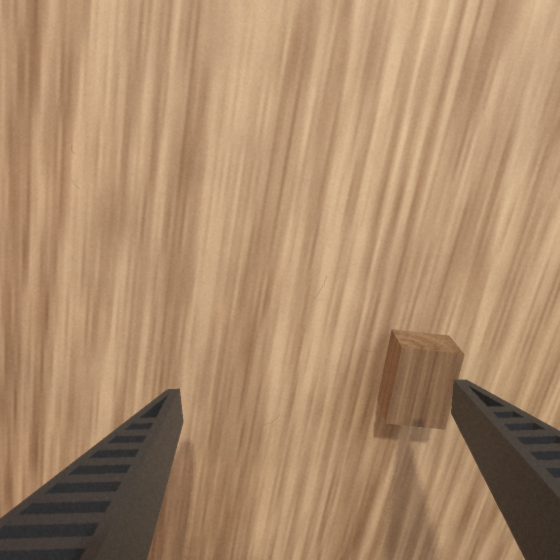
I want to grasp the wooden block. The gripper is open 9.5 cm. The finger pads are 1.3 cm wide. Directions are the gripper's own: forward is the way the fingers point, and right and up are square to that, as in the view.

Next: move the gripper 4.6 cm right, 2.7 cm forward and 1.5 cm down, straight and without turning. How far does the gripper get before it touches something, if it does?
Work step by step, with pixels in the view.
Path of the gripper's tip: [316, 401] to [422, 394]
Height above the table: 5.7 cm to 3.0 cm
Nothing is in the way.
Answer: All the way
